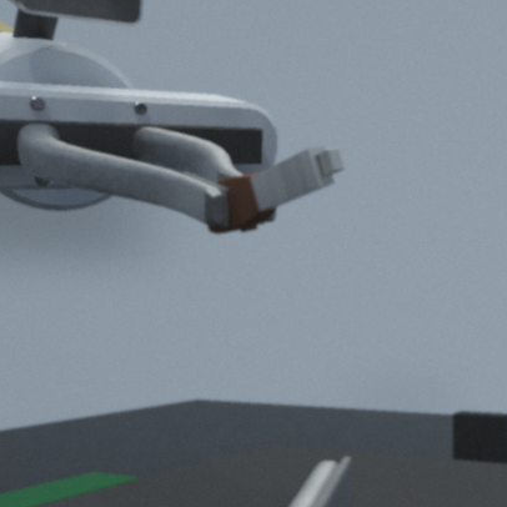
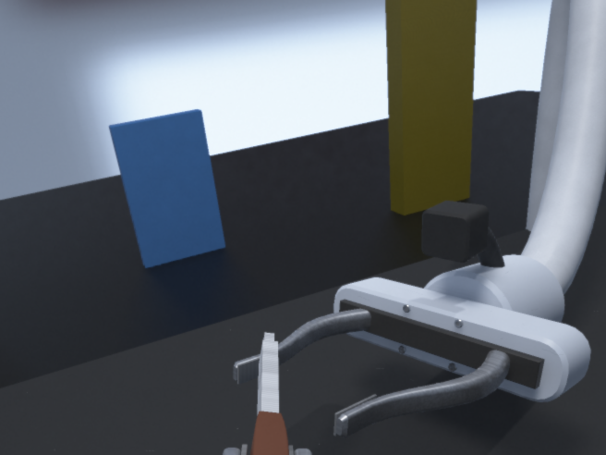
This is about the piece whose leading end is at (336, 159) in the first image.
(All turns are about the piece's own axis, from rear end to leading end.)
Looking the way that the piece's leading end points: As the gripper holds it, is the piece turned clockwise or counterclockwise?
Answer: clockwise
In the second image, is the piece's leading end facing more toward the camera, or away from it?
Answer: away
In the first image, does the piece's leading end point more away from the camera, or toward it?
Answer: toward
